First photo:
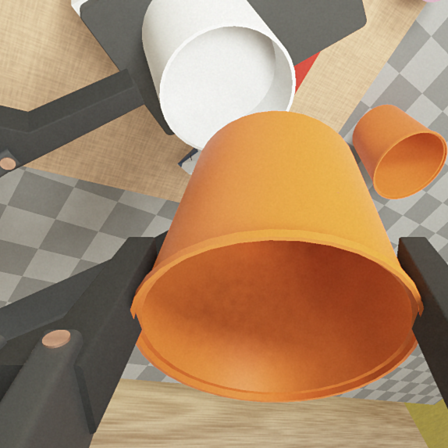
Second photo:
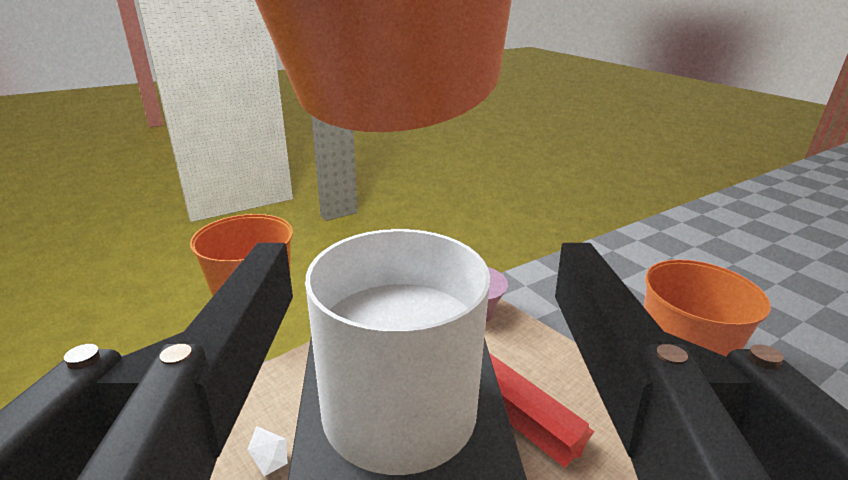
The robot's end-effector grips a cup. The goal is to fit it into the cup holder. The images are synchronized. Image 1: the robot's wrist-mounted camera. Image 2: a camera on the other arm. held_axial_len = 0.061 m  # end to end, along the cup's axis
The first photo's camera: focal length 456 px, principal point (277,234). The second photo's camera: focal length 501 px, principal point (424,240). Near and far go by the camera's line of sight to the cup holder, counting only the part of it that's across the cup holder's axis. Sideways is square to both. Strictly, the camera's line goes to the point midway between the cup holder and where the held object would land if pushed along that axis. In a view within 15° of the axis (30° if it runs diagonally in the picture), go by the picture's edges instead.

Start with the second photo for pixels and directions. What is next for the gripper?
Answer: Swing the cup's rear end 6.3 degrees to the right and 17.0 degrees further from the camera, pivoting on its leading end. Then slide it straight in.
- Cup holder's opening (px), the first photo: (230,94)
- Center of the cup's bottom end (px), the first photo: (276,182)
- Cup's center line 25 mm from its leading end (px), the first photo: (276,234)
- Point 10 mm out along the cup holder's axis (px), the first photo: (236,105)
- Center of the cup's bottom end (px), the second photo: (397,73)
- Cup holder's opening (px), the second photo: (398,272)
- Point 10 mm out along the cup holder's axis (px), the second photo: (398,246)
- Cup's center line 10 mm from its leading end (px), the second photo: (392,36)
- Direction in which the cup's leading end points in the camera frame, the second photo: [0.08, 0.69, 0.72]
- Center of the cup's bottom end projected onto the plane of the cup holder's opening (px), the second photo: (398,272)
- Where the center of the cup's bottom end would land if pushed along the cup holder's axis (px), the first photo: (230,94)
